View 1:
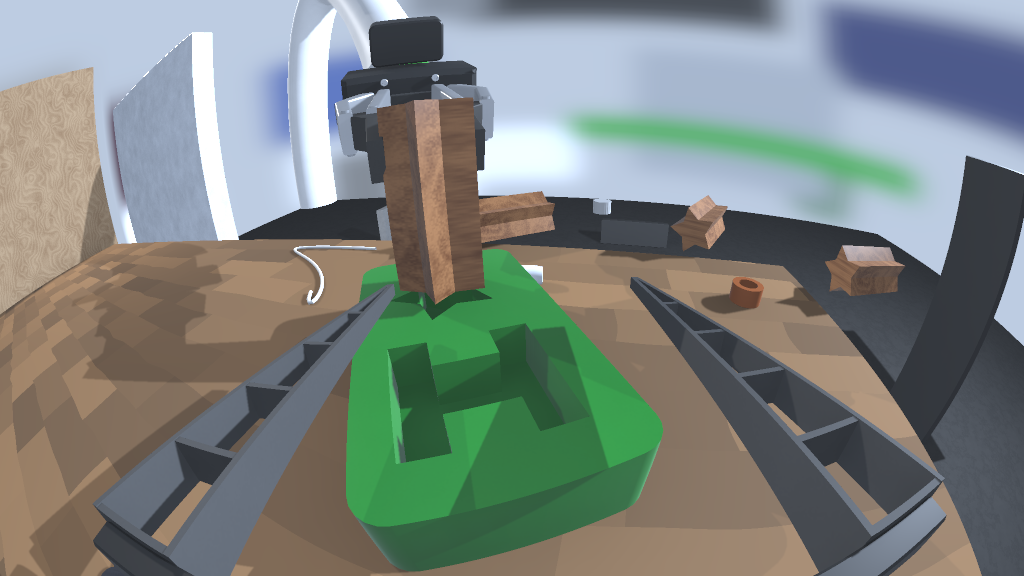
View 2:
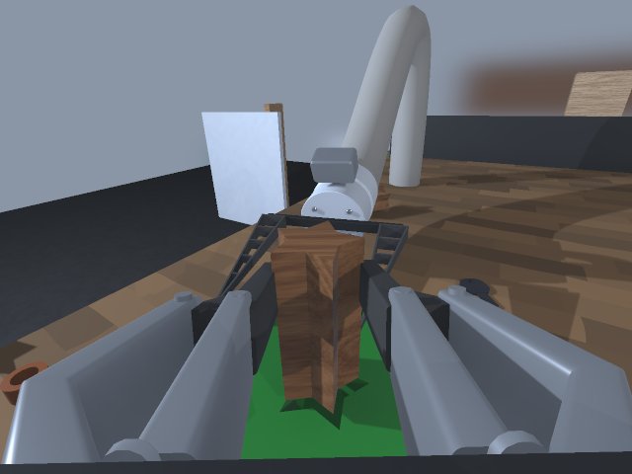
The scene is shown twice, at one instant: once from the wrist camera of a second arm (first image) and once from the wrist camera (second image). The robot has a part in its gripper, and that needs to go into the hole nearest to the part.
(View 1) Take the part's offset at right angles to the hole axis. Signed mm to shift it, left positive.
1.1 mm
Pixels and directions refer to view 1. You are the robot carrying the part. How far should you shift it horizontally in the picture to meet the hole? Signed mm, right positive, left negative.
-1.1 mm
